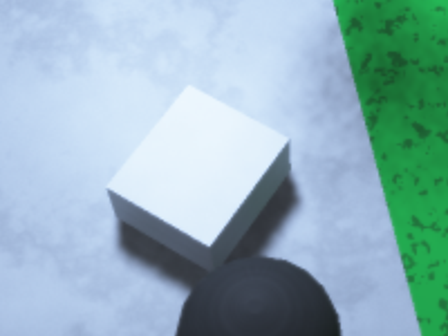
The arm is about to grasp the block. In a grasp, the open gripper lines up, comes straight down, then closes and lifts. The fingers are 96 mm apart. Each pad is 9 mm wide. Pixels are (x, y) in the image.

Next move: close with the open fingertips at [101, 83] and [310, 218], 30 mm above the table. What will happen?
The fingers miss it, and close on air.
